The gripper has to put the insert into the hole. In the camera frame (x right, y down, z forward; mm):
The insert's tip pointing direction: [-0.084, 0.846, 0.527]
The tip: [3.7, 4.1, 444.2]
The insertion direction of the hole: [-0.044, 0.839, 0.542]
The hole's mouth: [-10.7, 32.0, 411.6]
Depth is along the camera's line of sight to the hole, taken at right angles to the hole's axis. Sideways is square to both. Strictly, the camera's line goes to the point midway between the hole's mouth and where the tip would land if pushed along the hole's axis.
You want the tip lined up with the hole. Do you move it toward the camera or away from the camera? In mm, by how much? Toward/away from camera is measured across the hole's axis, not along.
Toward, 42.8 mm
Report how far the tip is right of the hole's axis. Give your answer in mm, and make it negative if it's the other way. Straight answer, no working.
13.3
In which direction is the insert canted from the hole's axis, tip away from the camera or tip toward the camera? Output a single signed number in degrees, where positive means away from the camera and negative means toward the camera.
-1
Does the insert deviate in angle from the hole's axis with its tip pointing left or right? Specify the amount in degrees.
Left, 2°
